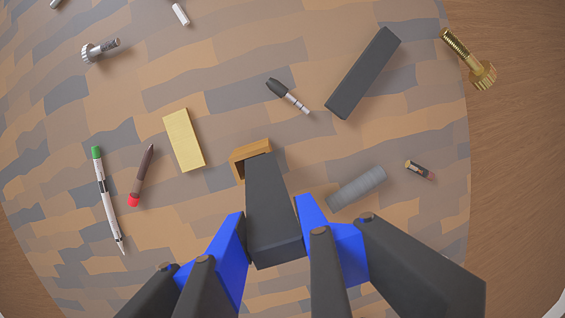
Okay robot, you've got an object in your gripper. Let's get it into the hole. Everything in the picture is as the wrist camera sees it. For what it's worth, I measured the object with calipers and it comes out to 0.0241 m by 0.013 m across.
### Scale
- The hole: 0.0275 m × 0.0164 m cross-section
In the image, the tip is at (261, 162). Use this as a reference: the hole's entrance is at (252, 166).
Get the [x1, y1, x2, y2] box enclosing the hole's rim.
[234, 152, 271, 180]
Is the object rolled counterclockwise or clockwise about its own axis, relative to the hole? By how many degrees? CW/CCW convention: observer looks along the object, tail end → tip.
clockwise, 2°
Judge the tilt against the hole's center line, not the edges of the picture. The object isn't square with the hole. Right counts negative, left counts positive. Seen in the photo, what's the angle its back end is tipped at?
-5°
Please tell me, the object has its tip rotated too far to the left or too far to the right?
Too far to the left.
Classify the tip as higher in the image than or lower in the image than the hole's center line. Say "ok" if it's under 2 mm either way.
higher
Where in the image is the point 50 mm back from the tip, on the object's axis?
(266, 191)
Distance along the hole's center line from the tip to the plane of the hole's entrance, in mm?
Hard to tell from this far: probably 0 to 17 mm. A closer look would help.
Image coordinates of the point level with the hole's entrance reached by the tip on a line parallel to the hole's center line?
(261, 160)
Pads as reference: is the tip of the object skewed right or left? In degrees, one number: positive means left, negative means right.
4
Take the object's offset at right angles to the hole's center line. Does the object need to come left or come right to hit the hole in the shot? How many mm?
Left, 7.2 mm
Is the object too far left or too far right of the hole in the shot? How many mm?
Right, 7.2 mm
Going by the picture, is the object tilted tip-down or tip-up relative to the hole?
tip-up
